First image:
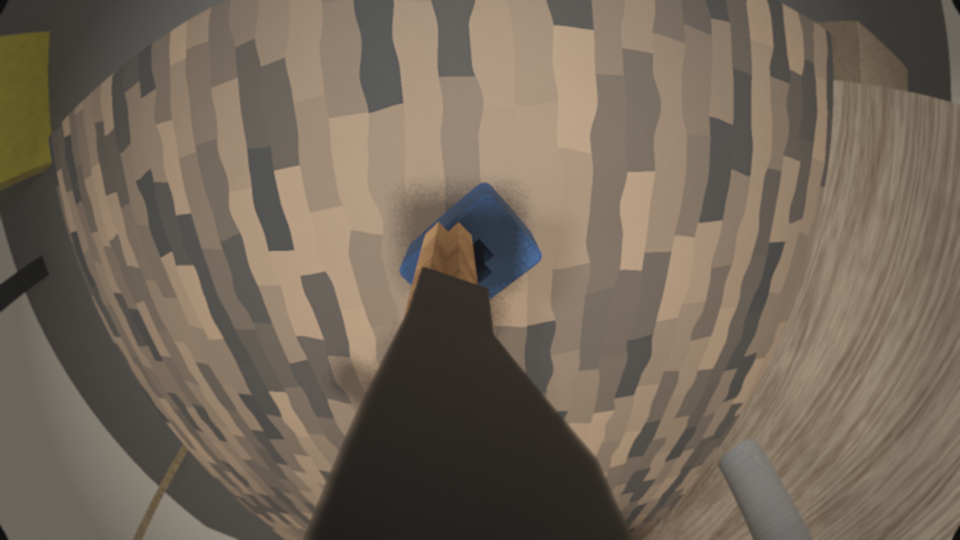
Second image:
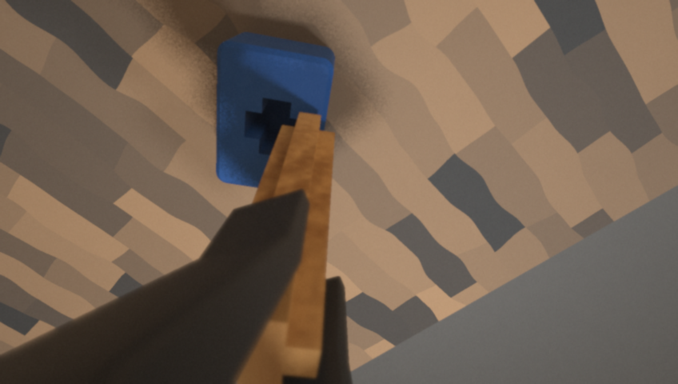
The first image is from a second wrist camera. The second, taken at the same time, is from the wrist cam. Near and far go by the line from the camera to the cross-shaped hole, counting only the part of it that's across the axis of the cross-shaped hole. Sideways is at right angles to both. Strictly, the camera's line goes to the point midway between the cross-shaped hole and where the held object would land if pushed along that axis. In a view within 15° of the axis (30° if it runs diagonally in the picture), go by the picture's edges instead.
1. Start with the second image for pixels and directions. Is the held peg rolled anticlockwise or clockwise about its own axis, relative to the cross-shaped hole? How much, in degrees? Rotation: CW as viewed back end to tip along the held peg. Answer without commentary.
2° anticlockwise
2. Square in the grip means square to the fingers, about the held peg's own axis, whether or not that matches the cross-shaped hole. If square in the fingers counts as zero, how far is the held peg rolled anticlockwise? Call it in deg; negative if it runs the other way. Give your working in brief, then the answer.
Across its tip, its midline runs from (281, 134) to (333, 142)
Square in the fingers, that would run from (283, 145) to (332, 130)
So it's rolled about 27° clockwise
Answer: -27
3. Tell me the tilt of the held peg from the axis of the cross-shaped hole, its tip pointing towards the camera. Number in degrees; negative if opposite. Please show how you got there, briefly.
If it were straight, the held peg would be seen about 22° from end-on
It's seen about 25° from end-on
Its back end leans 25 - 22 = 3° further from the camera, so its tip points nearer to the camera
Answer: +3
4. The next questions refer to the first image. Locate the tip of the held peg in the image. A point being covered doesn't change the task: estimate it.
(448, 243)
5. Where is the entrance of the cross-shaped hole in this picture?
(467, 262)
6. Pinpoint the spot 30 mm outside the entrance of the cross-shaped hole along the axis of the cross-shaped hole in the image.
(467, 298)
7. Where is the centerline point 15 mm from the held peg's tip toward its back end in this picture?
(447, 257)
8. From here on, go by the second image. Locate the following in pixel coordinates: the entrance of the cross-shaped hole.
(274, 128)
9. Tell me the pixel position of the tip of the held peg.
(307, 138)
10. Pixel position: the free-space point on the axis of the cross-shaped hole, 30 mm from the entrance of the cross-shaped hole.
(258, 163)
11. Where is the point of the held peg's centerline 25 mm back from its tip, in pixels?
(300, 171)
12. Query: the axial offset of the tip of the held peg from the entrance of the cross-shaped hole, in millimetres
2.7
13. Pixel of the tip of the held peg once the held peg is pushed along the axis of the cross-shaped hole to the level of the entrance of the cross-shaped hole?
(308, 135)
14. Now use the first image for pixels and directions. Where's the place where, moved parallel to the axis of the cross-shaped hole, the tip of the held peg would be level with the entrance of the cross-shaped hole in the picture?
(448, 241)
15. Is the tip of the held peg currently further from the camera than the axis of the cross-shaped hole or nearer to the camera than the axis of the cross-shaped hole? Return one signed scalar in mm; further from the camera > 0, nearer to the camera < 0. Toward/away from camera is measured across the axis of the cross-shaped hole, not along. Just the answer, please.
-9.0
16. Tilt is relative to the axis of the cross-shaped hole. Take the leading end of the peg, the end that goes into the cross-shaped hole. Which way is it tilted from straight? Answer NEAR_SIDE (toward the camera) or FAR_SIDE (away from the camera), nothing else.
FAR_SIDE
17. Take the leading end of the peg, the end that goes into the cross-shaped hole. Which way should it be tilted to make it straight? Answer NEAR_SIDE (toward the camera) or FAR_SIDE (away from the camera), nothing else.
NEAR_SIDE
